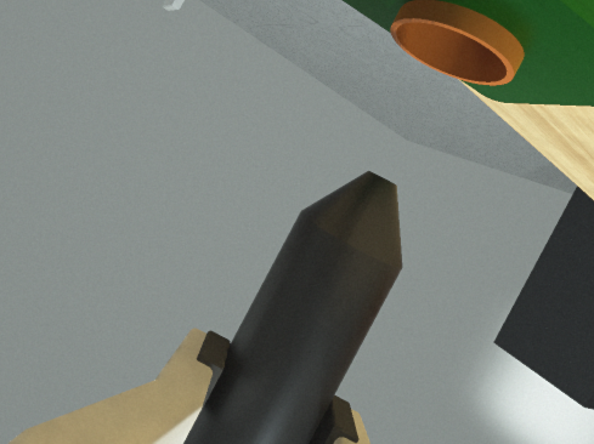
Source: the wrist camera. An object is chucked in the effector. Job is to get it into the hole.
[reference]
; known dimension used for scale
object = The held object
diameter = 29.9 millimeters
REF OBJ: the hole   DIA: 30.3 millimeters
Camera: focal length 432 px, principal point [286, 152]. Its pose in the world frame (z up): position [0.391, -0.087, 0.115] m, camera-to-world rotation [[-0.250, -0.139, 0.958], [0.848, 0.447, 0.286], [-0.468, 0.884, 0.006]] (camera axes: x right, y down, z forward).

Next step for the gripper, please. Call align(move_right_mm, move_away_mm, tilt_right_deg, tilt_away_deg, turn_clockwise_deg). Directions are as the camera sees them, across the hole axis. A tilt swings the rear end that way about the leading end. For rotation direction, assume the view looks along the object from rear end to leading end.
align(0.0, 0.0, 0, 0, 0)
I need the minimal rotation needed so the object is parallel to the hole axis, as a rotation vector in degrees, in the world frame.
[0, 0, 0]
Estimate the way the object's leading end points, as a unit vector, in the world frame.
[0.00, 0.00, -1.00]
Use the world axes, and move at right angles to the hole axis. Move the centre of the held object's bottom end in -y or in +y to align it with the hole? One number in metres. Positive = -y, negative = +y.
0.0000
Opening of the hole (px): [448, 54]
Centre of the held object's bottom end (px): [382, 178]
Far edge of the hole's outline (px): [439, 70]
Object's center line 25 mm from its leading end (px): [338, 261]
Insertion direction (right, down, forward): [0.47, -0.88, -0.01]
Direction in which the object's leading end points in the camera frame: [0.47, -0.88, -0.01]
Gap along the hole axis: 0.0372 m
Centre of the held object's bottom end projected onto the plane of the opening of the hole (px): [448, 53]
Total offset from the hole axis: 0.0000 m
